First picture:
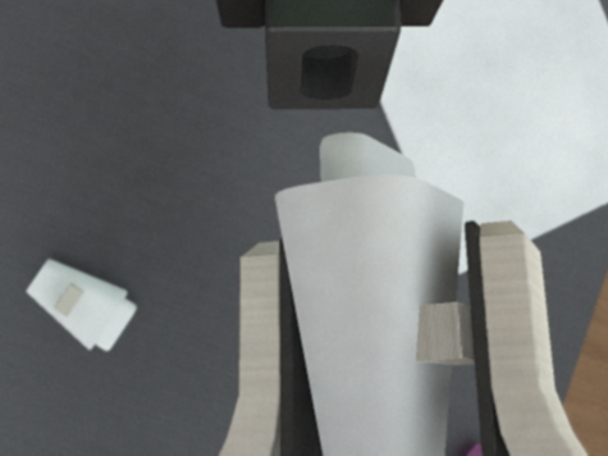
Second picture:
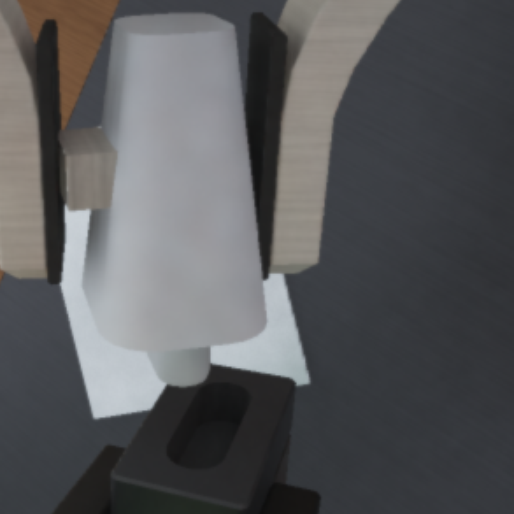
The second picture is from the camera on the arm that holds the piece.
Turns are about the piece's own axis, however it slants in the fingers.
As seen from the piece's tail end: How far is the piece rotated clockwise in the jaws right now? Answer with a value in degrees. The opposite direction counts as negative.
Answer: -10
